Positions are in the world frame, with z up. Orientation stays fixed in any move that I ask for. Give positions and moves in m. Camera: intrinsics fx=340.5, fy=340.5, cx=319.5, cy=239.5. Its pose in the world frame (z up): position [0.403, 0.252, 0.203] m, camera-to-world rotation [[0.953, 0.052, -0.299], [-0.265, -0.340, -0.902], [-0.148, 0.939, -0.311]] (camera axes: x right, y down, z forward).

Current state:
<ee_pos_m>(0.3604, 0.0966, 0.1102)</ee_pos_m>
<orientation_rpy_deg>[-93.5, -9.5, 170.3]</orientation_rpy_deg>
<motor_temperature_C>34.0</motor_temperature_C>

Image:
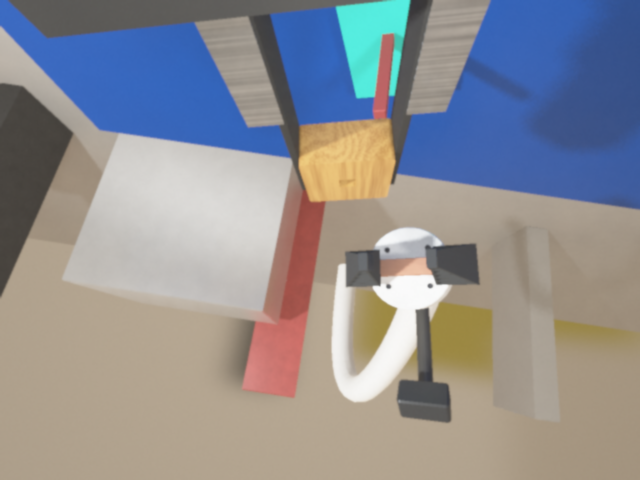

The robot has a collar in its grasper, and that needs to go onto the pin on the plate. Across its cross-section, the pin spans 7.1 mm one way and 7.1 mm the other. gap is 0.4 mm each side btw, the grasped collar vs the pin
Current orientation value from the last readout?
[-93.5, -9.5, 170.3]

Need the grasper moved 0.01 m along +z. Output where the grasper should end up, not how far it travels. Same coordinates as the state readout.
(0.3604, 0.0966, 0.1202)
